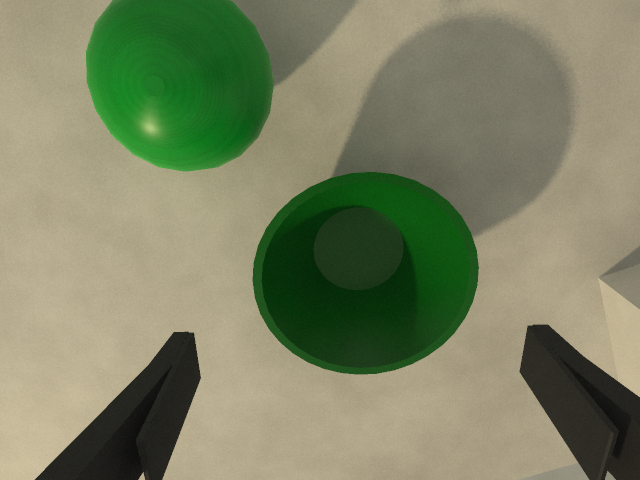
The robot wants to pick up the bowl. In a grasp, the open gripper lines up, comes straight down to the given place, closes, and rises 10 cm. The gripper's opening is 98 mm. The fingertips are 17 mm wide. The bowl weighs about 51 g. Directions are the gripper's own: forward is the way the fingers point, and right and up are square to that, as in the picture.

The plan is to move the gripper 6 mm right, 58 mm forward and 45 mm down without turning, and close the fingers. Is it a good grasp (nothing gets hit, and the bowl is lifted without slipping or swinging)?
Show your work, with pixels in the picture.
Open fingertips: [254, 358] and [466, 354]
Their height above the table: 18 mm
Way in: clear.
The fingers overlap it by 18 mm from their tips.
They only catch its edge, so the first finger pushes it aside.
Answer: No.

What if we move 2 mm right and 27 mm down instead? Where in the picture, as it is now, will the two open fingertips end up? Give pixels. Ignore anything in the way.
[215, 425] and [517, 419]

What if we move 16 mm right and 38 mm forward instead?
[264, 293] and [522, 288]

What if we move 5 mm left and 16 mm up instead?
[173, 308] and [513, 301]

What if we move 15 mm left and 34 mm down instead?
[164, 440] and [461, 435]
